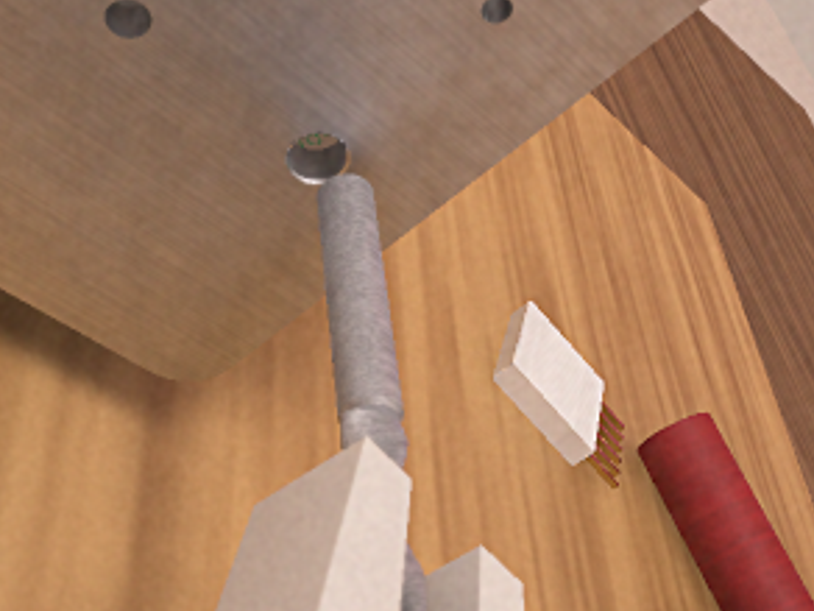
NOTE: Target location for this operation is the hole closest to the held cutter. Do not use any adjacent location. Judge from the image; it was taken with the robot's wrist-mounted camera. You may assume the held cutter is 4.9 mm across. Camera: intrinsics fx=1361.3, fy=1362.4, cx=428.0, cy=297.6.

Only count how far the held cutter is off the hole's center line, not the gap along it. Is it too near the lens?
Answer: No

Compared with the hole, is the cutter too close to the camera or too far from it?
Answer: Too far

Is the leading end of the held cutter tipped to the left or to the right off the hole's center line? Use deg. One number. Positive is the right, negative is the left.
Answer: -1

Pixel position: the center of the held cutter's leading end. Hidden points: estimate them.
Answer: (344, 192)

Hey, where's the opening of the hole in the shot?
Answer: (318, 158)

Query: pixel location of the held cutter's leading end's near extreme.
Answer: (343, 174)

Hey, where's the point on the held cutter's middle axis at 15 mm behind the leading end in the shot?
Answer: (359, 315)

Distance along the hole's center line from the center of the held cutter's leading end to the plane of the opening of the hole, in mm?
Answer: 2.2 mm

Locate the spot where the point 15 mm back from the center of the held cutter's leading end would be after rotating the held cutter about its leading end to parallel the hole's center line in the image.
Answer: (356, 315)

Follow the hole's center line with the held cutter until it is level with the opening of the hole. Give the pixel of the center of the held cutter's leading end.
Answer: (343, 176)

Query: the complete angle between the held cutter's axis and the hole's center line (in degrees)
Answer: 1
